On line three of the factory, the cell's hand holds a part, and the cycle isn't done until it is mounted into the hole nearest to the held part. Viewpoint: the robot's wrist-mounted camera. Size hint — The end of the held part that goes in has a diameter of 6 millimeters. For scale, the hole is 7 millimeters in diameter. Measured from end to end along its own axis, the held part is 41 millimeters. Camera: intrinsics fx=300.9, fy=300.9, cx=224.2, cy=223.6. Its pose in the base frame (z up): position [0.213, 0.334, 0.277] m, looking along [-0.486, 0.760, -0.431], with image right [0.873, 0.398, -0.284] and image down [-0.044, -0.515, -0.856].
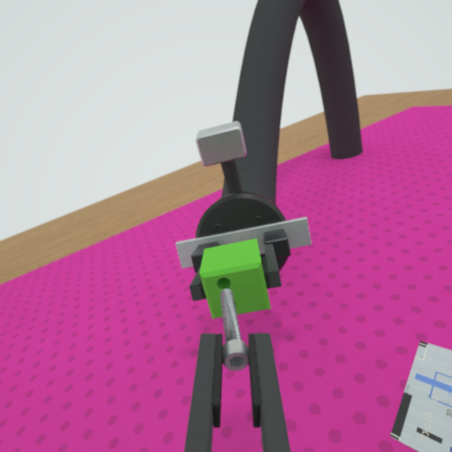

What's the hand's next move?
Swing the part's rear end 6 degrees to the left, pivoting on its tip. Shift the part 1 mm to the left and 1 mm further from the camera. Then guide it straight in.

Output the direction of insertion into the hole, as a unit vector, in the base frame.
[-0.42, 0.90, -0.12]

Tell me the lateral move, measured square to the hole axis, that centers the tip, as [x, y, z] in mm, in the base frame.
[-1.4, -0.7, -0.5]

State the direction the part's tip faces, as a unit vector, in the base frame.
[-0.51, 0.86, -0.09]

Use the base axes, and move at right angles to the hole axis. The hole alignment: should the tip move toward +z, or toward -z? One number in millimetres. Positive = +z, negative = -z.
0

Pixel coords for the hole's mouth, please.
[223, 283]

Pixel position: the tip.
[226, 293]

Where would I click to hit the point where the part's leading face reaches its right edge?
[232, 293]

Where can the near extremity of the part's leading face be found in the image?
[226, 288]

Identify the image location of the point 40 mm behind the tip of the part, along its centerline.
[236, 360]

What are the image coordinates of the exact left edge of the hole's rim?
[216, 283]

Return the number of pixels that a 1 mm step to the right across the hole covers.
2.0

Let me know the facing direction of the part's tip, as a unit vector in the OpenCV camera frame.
[-0.08, -0.34, 0.94]

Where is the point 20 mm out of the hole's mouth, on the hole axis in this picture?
[222, 308]

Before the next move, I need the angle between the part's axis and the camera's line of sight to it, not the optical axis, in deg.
34 degrees

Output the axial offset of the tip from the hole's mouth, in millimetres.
10 mm

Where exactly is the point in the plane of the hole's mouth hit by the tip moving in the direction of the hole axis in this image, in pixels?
[226, 282]
